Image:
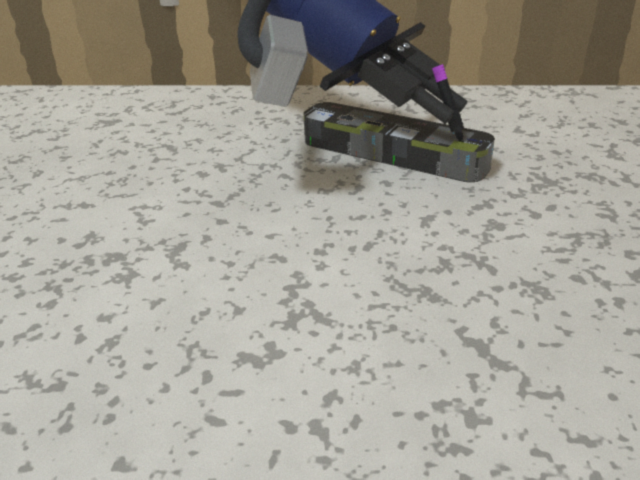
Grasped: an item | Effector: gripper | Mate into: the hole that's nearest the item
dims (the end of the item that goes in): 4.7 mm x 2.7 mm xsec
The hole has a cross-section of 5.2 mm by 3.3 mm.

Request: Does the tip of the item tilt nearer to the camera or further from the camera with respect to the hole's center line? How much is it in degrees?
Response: 18 degrees nearer
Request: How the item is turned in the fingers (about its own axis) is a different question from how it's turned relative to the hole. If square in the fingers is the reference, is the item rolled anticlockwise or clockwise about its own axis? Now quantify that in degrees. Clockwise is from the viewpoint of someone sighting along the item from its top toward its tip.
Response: Unclear from this view: somewhere between 36 degrees clockwise and 33 degrees anticlockwise. I'd look again from closer, or from another side.
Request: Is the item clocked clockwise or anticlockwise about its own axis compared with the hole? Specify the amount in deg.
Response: Hard to tell from this view: somewhere between 64 degrees clockwise and 5 degrees anticlockwise. I'd look again from closer, or from another side.
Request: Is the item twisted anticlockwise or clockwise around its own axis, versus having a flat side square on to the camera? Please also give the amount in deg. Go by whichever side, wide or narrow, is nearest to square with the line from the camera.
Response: Hard to tell from this view: somewhere between 58 degrees clockwise and 11 degrees anticlockwise. A closer look or another angle would help.
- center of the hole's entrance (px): (461, 141)
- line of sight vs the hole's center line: 65 degrees
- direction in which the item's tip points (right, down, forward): [0.34, 0.92, 0.18]
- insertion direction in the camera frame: [0.03, 0.83, 0.56]
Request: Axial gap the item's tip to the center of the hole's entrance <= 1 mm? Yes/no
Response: yes
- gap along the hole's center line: 1 mm
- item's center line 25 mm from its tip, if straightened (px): (464, 107)
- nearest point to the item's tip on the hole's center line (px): (461, 140)
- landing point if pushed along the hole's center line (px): (460, 141)
